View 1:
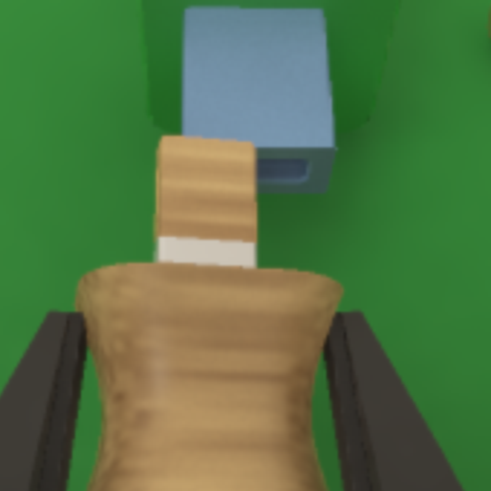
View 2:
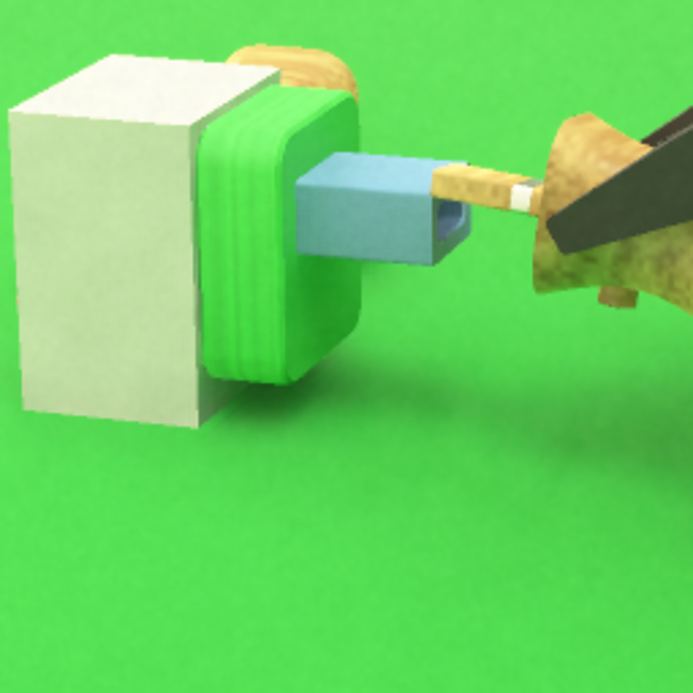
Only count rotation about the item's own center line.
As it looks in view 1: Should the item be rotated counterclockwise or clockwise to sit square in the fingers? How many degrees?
counterclockwise, 10°

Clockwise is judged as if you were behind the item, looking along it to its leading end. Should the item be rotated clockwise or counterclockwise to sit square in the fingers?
counterclockwise
